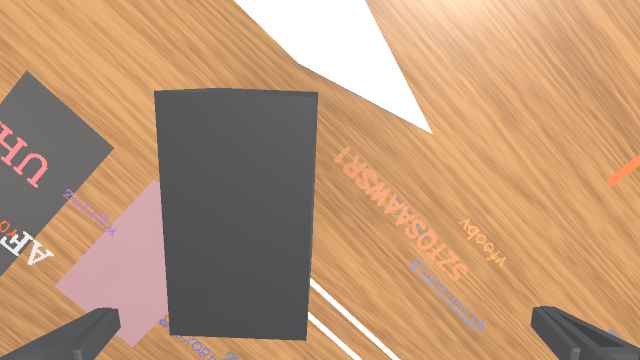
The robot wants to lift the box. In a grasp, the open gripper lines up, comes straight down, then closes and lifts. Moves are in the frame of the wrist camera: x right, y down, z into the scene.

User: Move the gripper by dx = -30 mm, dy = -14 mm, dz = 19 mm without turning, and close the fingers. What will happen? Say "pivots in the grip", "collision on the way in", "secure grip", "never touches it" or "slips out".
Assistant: secure grip

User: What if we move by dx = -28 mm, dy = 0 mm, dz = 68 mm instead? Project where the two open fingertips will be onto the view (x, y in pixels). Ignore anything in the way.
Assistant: (137, 261) and (380, 260)

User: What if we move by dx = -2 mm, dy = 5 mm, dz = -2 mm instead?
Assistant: (107, 338) and (524, 336)

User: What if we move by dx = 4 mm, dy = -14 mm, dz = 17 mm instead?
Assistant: (161, 251) and (511, 249)

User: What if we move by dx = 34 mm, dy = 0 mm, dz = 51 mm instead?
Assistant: (273, 270) and (545, 269)

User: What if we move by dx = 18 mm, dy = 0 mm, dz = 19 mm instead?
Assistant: (209, 295) and (554, 293)
